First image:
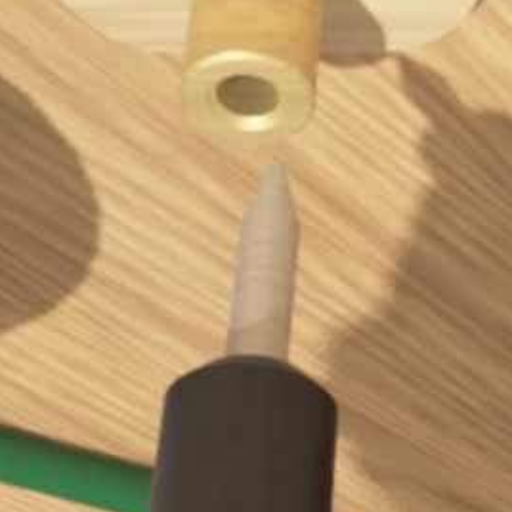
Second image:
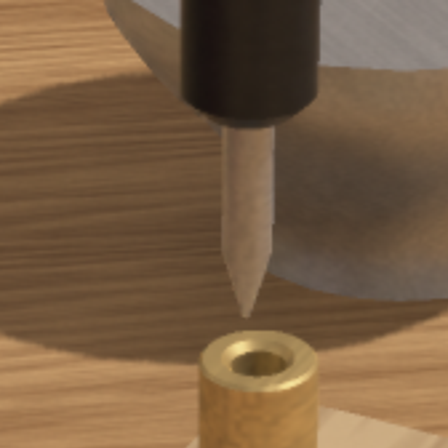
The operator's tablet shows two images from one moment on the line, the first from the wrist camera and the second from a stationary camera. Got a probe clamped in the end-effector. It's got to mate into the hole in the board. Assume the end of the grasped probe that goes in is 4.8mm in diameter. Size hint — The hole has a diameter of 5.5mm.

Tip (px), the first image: (277, 157)
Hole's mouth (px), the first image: (247, 102)
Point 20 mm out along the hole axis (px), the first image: (227, 295)
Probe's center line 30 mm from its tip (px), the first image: (244, 478)
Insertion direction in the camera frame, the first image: [0.00, -0.83, 0.55]
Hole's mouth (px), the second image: (258, 358)
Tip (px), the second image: (245, 316)
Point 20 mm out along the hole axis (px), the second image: (258, 175)
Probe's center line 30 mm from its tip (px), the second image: (250, 31)
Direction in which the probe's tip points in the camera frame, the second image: [0.02, 0.83, 0.55]
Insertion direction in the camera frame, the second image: [0.04, 0.83, 0.56]
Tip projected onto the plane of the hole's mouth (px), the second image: (246, 372)
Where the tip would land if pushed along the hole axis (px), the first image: (282, 101)
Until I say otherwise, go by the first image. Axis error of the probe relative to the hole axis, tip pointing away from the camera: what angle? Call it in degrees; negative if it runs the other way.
0
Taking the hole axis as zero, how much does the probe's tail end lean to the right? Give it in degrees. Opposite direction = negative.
-1
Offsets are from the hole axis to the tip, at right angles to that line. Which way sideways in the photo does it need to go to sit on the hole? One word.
left
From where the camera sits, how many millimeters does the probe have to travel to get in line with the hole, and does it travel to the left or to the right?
3 mm, to the left
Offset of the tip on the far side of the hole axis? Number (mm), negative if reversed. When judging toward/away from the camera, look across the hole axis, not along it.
-1
